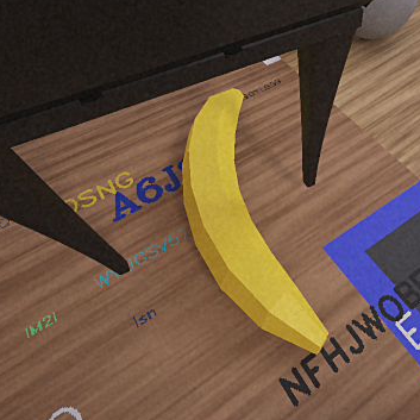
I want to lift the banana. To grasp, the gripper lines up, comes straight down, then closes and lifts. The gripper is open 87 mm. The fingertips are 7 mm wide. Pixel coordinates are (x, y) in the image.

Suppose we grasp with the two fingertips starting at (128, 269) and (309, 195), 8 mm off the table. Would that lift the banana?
Yes.
